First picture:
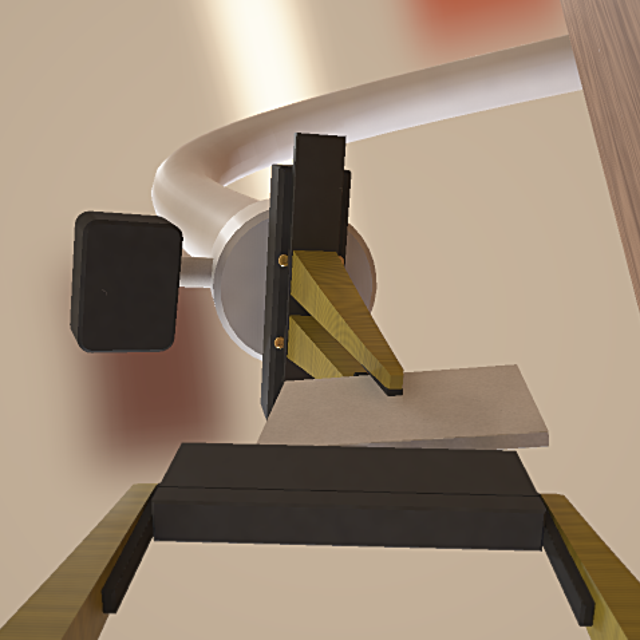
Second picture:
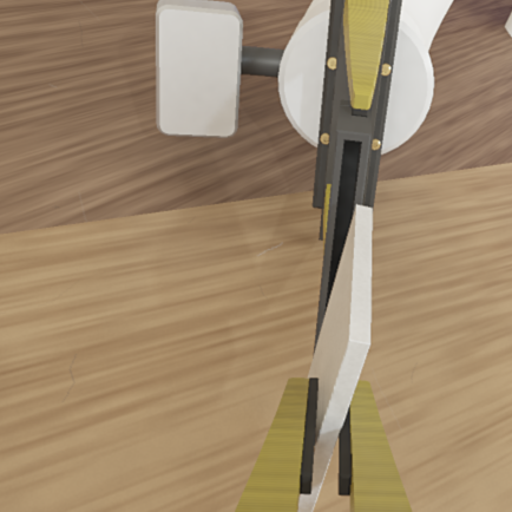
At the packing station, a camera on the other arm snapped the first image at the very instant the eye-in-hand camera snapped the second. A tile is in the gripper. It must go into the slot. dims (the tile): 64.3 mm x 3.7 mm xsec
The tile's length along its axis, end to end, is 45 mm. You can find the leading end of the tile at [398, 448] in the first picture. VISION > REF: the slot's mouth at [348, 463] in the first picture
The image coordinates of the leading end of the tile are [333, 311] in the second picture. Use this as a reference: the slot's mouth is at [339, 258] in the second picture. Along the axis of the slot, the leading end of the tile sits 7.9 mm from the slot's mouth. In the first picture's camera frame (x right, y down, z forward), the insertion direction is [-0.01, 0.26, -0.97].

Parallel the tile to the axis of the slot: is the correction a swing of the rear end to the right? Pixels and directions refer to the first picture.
No

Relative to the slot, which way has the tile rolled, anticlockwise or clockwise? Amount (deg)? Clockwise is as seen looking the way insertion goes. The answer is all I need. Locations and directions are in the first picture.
7° clockwise

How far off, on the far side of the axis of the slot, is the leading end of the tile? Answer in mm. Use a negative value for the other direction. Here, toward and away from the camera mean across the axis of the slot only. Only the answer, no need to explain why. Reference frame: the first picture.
1

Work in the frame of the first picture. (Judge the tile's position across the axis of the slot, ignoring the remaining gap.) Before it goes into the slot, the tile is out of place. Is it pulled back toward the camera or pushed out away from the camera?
Pushed out

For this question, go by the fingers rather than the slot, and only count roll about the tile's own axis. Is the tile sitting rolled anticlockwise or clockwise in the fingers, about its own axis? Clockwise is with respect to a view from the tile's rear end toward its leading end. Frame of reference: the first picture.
Clockwise

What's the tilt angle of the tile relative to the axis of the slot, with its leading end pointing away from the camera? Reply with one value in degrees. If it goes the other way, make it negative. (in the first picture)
0
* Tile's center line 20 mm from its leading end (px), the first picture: [399, 413]
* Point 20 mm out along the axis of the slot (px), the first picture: [348, 425]
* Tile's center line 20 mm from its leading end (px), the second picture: [328, 368]
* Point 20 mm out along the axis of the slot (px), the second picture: [335, 303]
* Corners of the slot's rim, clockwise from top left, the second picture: [344, 139], [362, 141], [335, 358], [320, 356]
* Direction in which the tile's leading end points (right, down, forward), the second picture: [0.02, -0.54, 0.84]
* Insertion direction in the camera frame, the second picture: [0.01, -0.47, 0.88]
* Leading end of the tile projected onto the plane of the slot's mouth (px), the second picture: [335, 294]
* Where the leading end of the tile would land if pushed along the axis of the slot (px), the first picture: [400, 465]
